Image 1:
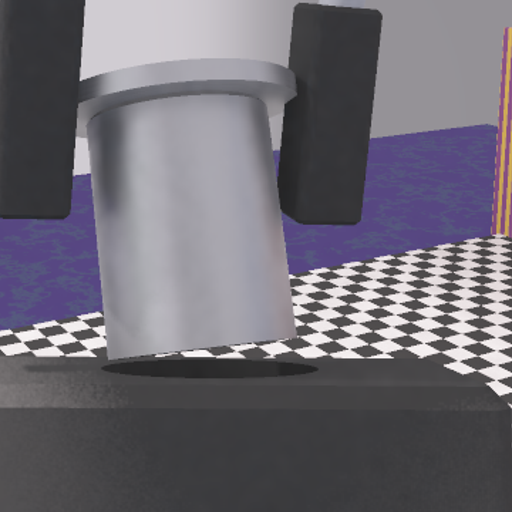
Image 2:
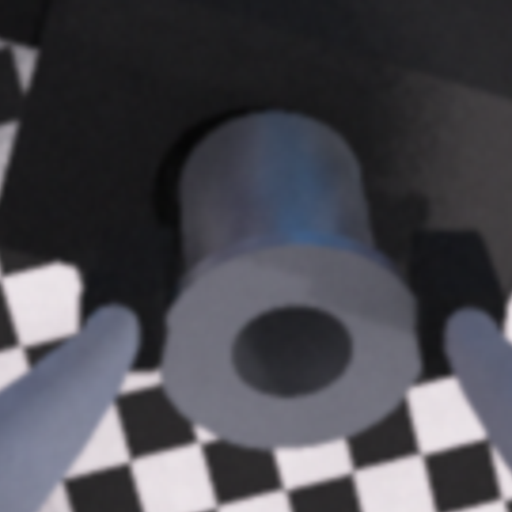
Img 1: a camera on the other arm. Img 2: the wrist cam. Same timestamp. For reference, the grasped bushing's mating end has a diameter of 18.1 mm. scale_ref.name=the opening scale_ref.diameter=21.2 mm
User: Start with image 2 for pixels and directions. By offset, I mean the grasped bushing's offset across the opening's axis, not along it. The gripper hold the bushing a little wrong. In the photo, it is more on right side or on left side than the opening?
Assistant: Right side

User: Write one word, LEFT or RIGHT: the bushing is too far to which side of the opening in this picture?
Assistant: RIGHT

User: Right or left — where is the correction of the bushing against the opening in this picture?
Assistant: Left

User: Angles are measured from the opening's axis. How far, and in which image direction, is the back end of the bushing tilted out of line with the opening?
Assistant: 5.5° to the right

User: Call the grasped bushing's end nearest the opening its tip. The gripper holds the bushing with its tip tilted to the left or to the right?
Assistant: The tip is tilted to the left.

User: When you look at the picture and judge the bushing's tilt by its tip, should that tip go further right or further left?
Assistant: The tip should go further right.

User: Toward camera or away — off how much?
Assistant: 3 mm toward the camera.

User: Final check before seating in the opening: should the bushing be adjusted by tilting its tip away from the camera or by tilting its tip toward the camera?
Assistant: It should be adjusted by tilting its tip 6.0° away from the camera.

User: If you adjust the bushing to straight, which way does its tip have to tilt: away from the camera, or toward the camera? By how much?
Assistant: Away from the camera, 6.0 degrees
